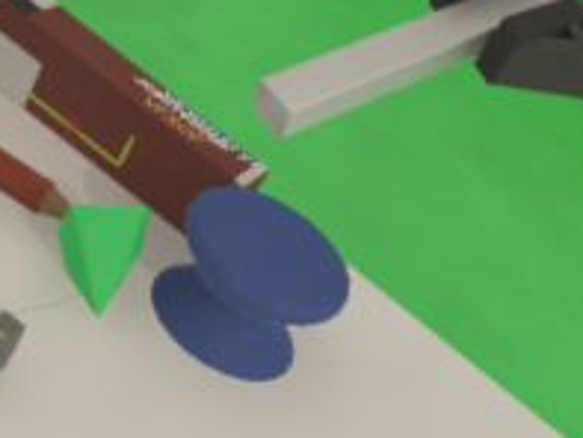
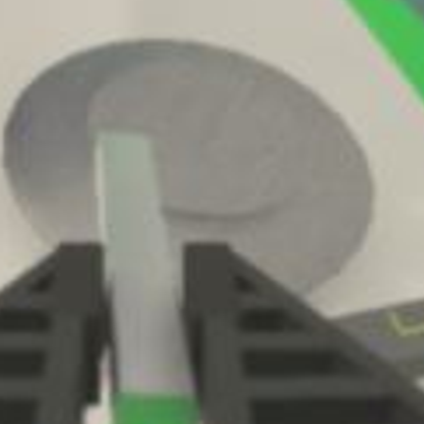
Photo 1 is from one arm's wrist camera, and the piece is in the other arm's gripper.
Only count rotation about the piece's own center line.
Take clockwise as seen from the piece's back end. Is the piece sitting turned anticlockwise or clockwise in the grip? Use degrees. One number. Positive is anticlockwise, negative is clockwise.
-8

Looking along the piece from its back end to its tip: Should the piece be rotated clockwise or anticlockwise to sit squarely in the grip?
Anticlockwise

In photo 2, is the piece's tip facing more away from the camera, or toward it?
Away

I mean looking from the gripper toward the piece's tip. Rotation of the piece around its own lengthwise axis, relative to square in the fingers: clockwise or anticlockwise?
Clockwise
